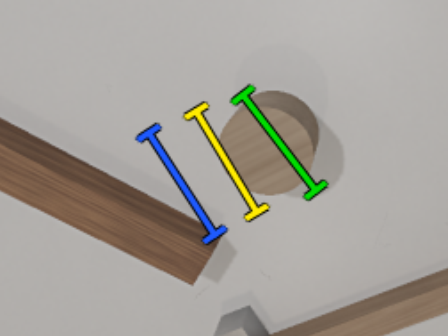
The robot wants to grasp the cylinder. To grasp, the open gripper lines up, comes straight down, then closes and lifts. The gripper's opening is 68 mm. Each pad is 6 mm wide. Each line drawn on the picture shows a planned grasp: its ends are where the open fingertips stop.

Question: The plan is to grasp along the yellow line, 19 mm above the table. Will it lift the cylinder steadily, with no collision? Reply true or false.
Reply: false
